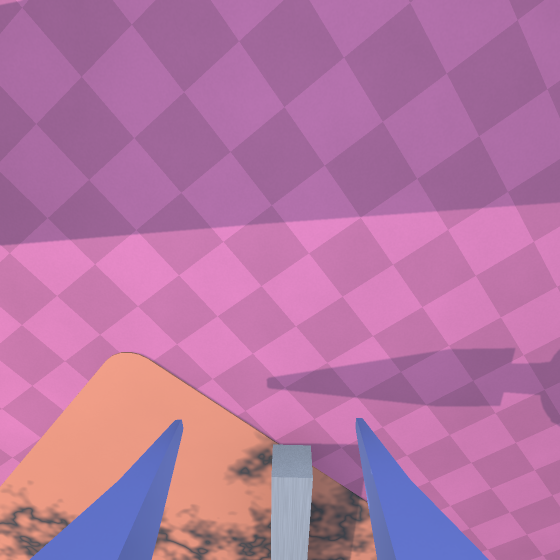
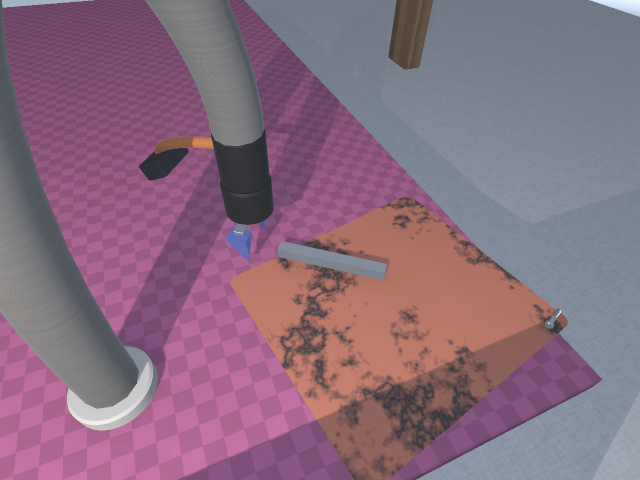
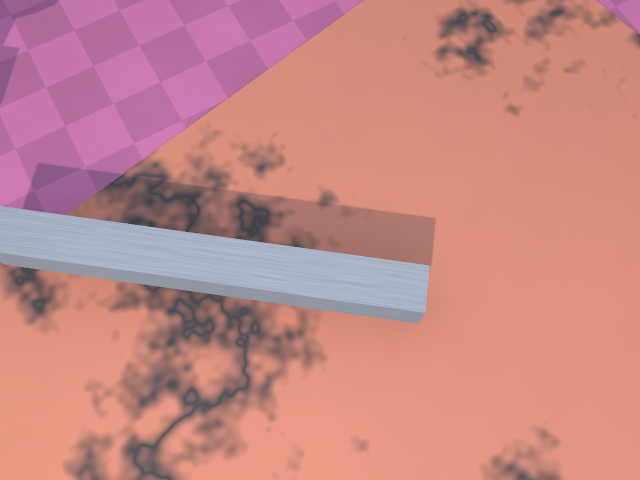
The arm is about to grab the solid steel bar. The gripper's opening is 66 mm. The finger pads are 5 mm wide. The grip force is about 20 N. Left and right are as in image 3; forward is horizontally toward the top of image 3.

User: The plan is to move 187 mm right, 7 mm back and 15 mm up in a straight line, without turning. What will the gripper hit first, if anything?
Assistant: Nothing
